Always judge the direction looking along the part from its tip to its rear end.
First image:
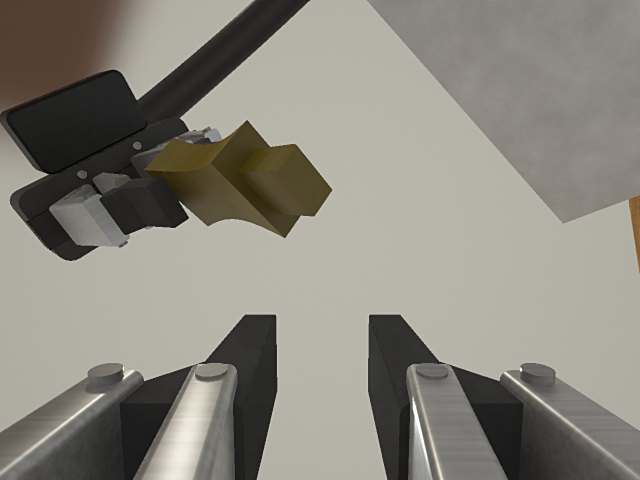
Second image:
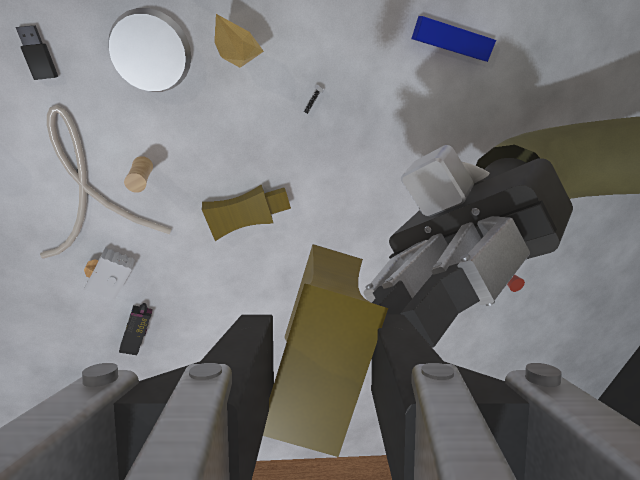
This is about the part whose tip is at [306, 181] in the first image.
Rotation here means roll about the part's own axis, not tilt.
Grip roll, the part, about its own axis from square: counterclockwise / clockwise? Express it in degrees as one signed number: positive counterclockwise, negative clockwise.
16.9
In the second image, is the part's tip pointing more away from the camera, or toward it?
away
